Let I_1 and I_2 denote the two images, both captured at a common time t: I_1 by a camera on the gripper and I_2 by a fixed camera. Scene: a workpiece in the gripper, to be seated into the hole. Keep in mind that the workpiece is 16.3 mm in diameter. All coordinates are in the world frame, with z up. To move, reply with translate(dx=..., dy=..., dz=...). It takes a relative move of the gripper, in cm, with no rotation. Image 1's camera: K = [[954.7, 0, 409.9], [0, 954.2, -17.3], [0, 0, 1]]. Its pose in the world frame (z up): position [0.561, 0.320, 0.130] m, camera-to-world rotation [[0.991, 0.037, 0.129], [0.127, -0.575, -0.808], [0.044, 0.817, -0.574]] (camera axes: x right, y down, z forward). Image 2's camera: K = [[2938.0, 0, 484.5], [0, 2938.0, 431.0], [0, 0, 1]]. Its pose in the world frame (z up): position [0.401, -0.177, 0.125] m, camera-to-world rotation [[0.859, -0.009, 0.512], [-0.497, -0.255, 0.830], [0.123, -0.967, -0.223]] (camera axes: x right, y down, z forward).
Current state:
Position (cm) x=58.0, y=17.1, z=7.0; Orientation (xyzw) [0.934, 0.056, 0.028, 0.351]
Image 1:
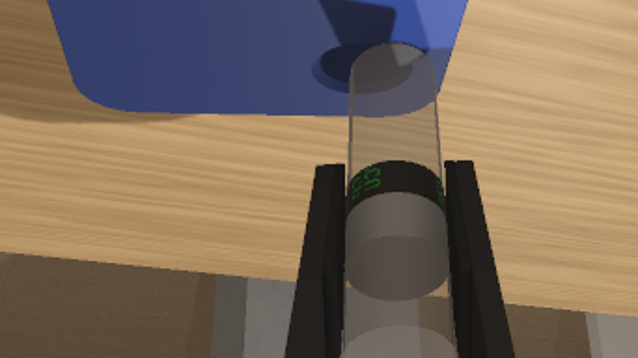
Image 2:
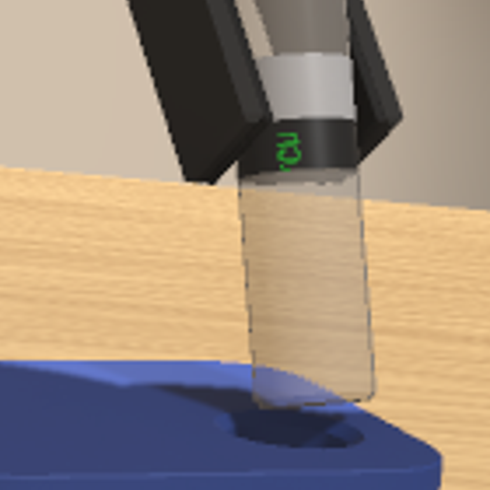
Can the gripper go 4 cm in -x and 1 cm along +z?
translate(dx=-4.0, dy=0.0, dz=1.0)
